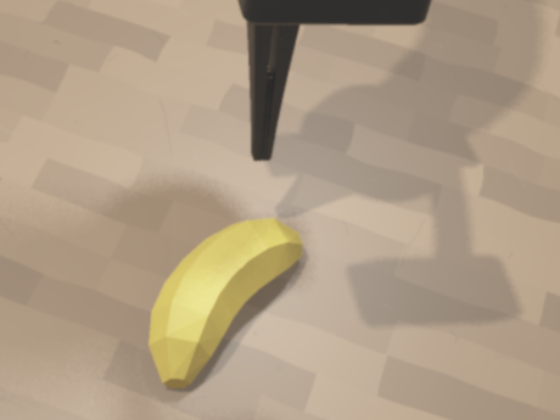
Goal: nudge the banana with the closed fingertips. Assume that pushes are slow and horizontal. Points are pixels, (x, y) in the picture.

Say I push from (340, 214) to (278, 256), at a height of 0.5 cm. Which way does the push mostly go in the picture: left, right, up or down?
left

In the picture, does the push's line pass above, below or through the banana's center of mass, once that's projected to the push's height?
Through it

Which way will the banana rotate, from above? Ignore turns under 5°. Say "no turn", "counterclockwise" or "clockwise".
no turn
